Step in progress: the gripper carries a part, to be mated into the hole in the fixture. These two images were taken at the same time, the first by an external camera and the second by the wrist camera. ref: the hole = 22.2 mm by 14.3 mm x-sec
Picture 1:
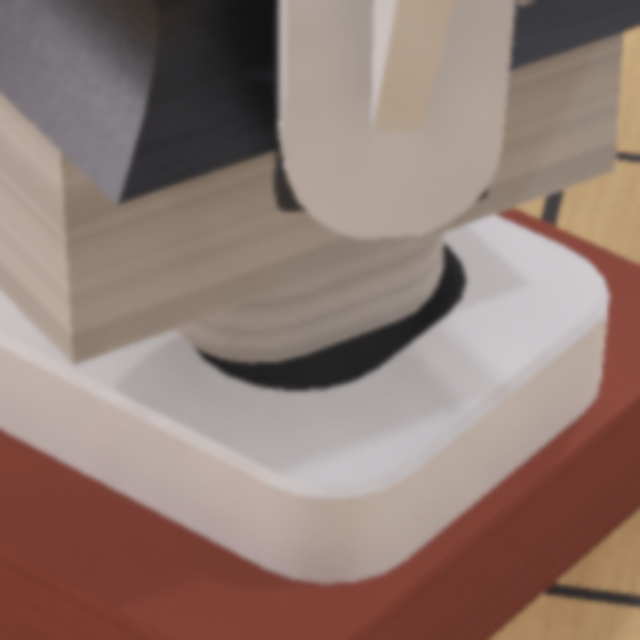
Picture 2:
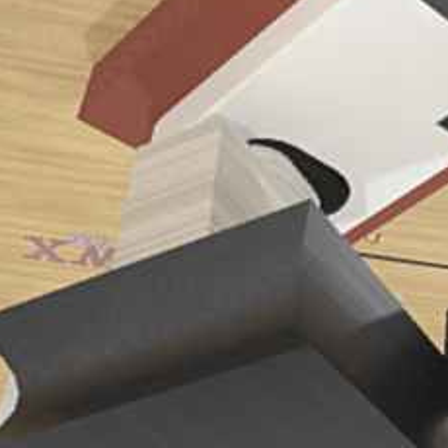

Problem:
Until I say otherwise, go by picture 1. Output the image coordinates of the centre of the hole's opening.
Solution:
x=328, y=301
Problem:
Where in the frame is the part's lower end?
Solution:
x=303, y=293
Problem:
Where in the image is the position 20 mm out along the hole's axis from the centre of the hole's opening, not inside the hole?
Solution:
x=335, y=65
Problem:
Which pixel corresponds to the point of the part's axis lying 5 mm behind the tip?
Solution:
x=302, y=235
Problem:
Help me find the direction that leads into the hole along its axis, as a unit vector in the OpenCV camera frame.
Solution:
[-0.02, 0.71, 0.70]
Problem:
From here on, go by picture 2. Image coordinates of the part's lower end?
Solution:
x=265, y=187
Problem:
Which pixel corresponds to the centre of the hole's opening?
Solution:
x=283, y=181
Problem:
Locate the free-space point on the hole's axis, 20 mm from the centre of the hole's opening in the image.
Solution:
x=277, y=296
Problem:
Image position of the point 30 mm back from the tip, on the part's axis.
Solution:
x=254, y=376
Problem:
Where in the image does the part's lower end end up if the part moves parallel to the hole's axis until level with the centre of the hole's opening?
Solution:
x=266, y=173
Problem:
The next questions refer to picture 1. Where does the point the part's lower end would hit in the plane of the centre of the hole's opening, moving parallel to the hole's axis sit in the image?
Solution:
x=302, y=324
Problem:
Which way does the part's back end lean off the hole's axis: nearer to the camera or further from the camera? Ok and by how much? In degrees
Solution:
further, 1°
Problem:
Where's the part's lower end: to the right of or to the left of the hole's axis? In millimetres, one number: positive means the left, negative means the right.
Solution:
1.8
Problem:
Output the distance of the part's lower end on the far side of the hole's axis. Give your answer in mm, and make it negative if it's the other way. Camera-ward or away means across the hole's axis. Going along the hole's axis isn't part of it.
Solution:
-2.9
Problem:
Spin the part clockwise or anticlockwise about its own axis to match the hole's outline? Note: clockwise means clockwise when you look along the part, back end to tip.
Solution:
anticlockwise
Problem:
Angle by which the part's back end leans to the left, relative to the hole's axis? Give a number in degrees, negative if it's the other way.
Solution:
1
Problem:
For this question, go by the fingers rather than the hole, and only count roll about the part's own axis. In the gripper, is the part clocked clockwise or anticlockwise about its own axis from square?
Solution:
anticlockwise
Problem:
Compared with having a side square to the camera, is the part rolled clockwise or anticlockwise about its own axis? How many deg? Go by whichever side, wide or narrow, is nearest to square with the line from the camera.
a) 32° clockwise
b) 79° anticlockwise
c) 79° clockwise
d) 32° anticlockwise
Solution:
d
